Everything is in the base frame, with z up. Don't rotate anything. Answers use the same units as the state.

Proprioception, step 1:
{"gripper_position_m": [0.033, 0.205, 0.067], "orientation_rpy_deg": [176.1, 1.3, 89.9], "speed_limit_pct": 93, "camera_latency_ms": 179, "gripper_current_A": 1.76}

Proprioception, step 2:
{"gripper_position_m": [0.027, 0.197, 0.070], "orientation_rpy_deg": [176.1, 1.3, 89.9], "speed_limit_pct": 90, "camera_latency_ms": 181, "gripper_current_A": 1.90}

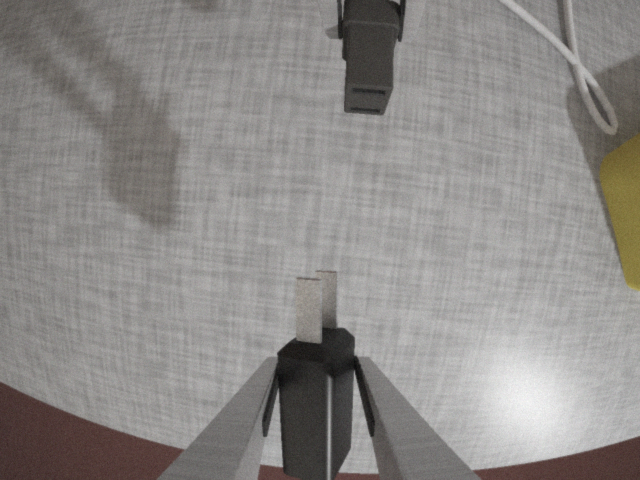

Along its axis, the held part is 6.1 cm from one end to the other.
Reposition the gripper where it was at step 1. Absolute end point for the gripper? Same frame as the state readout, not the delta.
[0.033, 0.205, 0.067]
